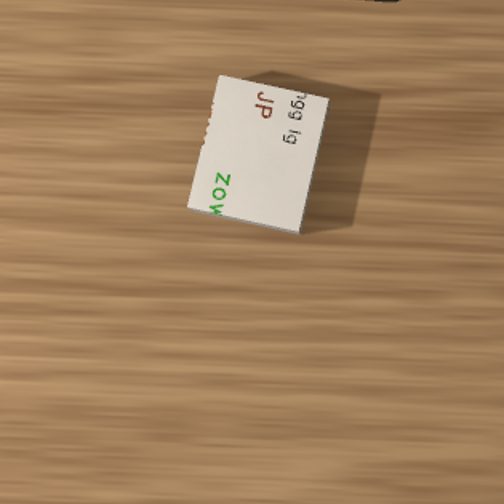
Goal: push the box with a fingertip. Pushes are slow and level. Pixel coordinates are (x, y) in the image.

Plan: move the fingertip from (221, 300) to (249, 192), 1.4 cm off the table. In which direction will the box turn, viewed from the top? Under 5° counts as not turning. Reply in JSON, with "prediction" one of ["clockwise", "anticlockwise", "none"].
{"prediction": "none"}

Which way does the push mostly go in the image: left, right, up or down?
up
